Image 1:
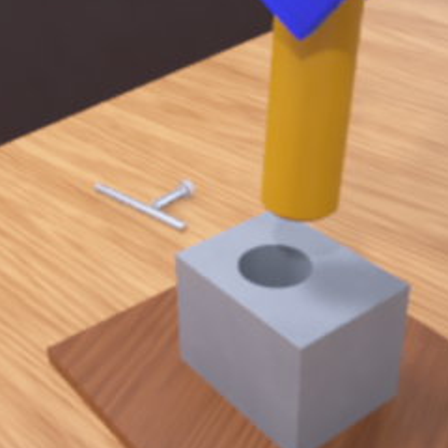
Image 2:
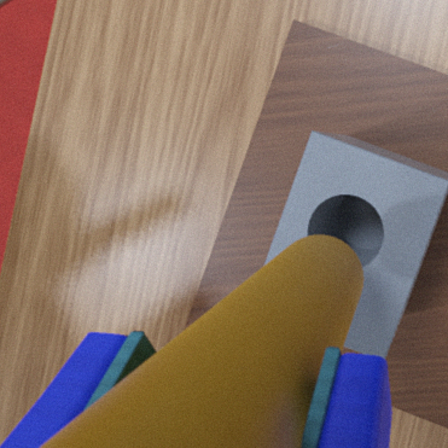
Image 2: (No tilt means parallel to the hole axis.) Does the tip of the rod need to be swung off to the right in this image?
Yes.
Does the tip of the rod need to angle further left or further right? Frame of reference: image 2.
Further right
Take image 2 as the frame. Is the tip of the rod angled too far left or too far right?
Too far left
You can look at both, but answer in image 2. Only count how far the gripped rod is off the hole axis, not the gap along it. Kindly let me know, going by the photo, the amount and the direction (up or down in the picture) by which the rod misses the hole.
Down, 8 mm
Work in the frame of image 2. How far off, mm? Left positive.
1 mm
